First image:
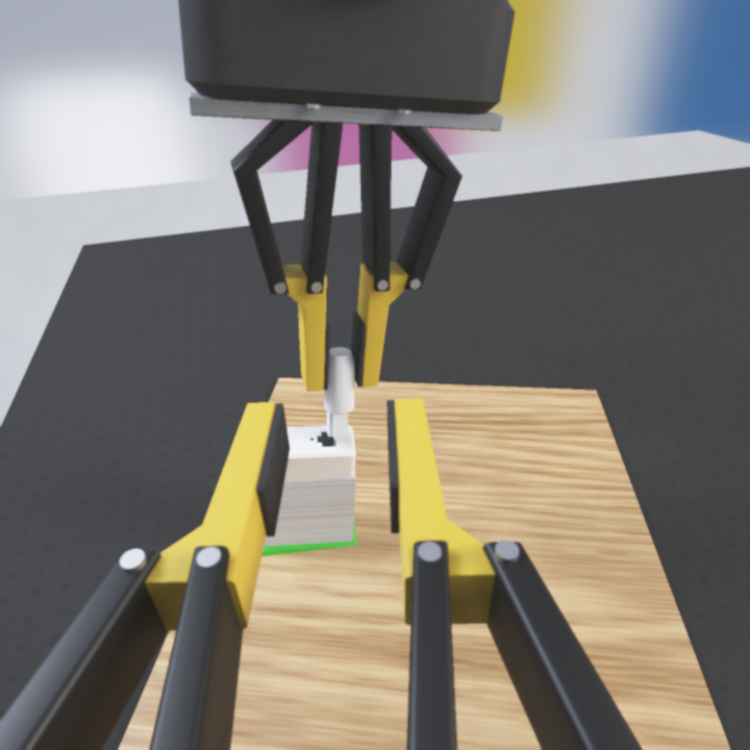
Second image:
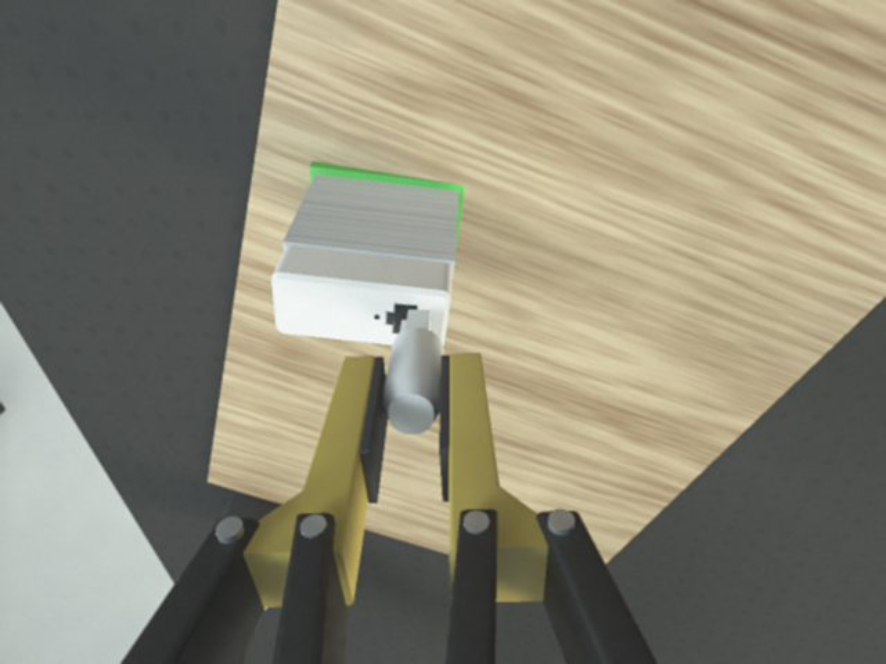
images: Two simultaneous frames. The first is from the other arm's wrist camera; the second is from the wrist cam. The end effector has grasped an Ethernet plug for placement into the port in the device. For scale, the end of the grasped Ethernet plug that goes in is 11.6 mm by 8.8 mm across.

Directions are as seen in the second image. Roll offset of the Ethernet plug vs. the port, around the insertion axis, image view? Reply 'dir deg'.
ccw 9

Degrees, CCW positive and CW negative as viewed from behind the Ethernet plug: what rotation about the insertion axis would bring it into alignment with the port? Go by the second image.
-9°

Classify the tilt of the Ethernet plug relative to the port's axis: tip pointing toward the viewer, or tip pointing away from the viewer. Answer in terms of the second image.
Away
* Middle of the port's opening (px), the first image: (328, 439)
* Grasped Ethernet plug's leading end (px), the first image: (338, 433)
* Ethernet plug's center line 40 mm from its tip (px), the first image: (339, 361)
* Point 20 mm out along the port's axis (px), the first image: (328, 408)
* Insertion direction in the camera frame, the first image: [-0.06, 0.82, 0.56]
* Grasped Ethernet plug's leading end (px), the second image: (420, 326)
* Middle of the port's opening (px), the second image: (404, 319)
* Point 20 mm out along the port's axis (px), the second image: (397, 363)
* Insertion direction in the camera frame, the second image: [0.03, -0.63, 0.78]
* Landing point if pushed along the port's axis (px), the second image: (421, 320)
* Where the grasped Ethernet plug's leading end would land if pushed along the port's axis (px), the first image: (338, 438)
